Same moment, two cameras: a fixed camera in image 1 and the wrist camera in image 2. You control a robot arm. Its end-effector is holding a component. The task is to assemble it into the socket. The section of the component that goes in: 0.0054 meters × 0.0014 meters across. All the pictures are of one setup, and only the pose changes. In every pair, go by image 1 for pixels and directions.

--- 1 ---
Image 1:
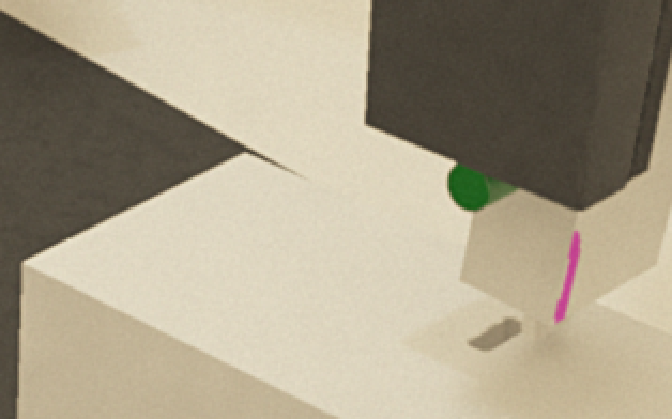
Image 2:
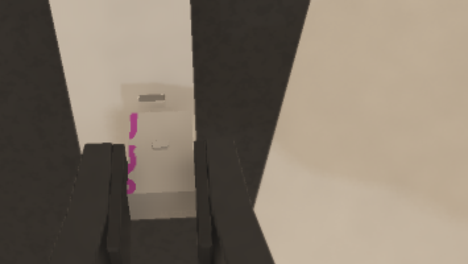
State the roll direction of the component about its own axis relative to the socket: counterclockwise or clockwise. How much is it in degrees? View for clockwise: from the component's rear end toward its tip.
clockwise, 1 degree
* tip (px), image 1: (545, 328)
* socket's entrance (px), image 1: (498, 333)
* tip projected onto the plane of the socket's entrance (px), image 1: (543, 338)

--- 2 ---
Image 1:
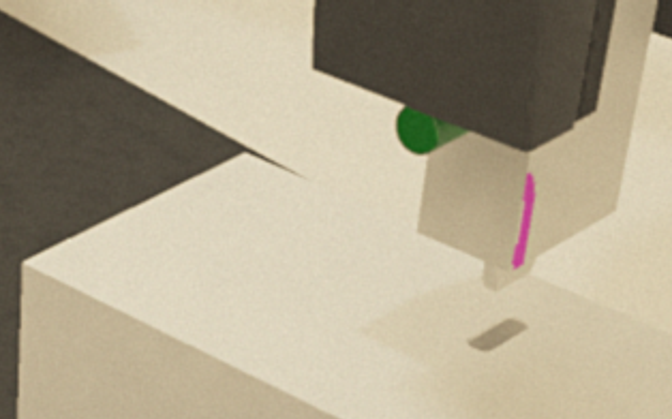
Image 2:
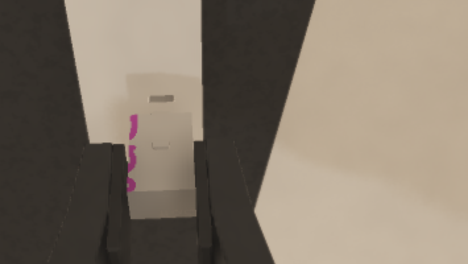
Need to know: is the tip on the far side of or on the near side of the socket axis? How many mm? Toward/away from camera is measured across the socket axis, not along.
0.0 mm
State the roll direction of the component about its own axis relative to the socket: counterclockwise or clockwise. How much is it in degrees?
0 degrees
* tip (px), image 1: (507, 279)
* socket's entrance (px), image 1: (498, 333)
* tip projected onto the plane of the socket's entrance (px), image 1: (498, 333)
